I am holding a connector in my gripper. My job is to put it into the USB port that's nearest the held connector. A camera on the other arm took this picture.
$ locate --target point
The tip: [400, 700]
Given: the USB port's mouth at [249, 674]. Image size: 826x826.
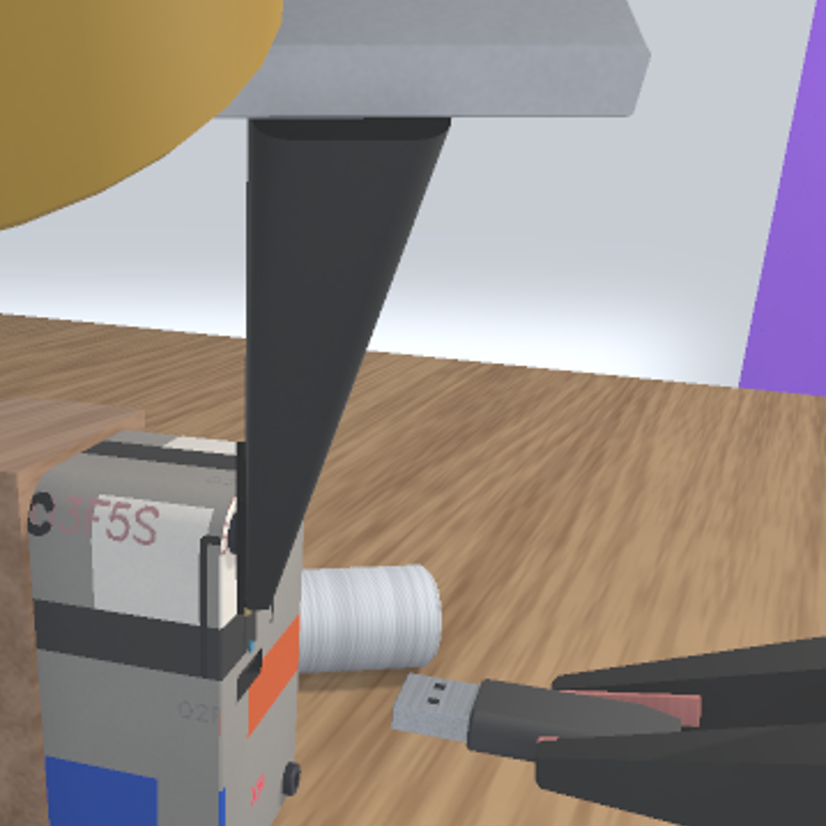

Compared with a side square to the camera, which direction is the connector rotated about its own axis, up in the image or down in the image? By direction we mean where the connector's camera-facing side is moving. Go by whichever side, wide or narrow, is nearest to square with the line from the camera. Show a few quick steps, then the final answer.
Across its tip, its midline runs from [399, 712] to [401, 687]
Square to the camera, that would run from [397, 714] to [402, 686]
So it's rolled about 28° down in the image
So: down
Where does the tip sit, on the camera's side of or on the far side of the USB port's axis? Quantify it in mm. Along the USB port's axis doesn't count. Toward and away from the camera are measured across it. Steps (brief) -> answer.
Tip at [400, 700], USB port at [249, 674]
Gap along the axis ≈ 25.6 mm
Pushed straight in, it lands at [250, 674]
Its miss has a component of 0.0 px away from the camera
Scale that way ≈ 1.75 px/mm
Offset = 0.0 / 1.75 = 0.0 mm
So: 0.0 mm
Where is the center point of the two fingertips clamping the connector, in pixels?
[544, 728]
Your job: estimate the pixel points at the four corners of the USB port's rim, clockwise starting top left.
[262, 646], [261, 671], [237, 702], [237, 676]
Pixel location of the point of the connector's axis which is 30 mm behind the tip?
[592, 733]
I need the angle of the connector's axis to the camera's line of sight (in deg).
81°
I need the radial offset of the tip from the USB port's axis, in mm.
0.0 mm
